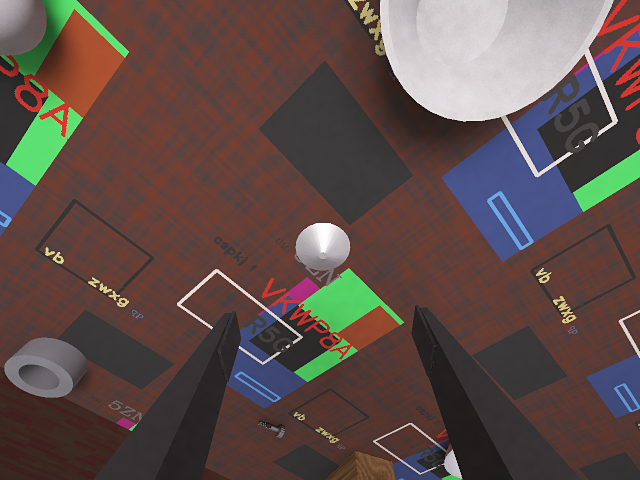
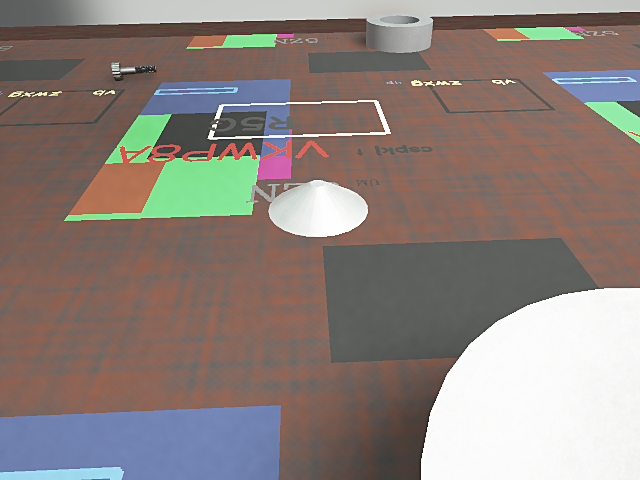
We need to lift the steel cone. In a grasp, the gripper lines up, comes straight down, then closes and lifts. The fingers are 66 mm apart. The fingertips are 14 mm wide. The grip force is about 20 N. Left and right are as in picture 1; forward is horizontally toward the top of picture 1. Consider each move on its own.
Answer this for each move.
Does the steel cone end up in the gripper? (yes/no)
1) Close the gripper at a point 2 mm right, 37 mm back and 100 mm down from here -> no
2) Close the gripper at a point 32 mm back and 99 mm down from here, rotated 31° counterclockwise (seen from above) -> no
